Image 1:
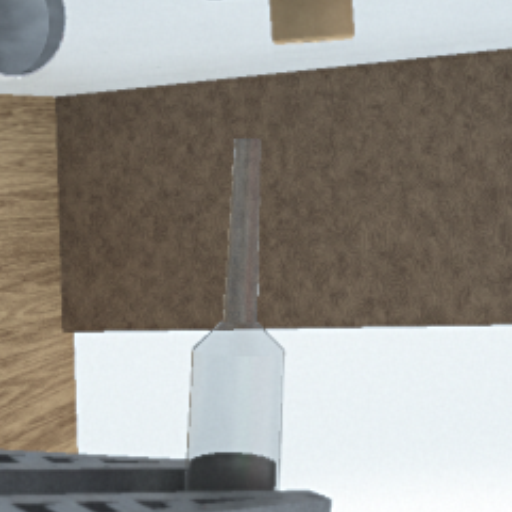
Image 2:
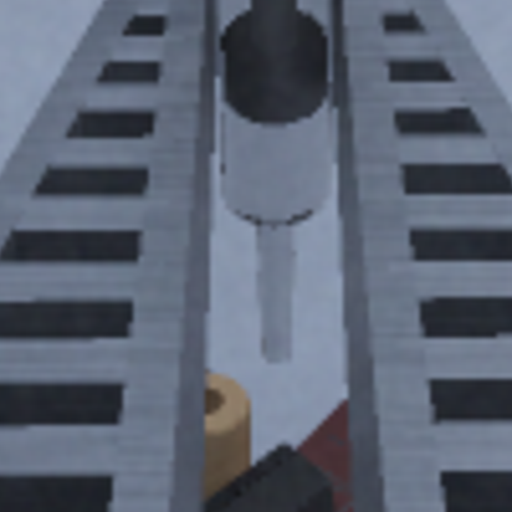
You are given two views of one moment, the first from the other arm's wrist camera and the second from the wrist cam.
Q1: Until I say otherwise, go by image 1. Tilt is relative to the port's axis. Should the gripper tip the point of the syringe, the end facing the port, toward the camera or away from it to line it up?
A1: Toward the camera
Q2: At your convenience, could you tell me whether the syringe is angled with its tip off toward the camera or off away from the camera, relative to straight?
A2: Away
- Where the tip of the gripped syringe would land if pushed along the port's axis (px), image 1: (242, 47)
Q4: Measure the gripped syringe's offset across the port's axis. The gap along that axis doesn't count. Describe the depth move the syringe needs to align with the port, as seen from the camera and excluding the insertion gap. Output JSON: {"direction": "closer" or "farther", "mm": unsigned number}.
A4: {"direction": "closer", "mm": 3.2}
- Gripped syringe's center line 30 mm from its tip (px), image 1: (235, 411)
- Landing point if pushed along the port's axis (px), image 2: (276, 431)
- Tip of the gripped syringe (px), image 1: (248, 139)
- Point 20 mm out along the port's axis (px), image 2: (201, 252)
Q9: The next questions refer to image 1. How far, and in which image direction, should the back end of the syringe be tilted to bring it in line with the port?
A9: 6° to the right
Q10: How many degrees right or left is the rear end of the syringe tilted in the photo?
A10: 6° left.
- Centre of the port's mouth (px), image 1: (313, 41)
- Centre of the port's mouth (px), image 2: (205, 400)
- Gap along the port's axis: 10.7 mm
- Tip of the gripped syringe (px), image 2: (276, 352)
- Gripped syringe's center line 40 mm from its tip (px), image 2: (274, 50)
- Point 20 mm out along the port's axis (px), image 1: (326, 218)
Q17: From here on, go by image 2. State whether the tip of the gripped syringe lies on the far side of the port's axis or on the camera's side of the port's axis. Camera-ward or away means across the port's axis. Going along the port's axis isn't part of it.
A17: Camera's side
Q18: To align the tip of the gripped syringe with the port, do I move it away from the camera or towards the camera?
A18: Away
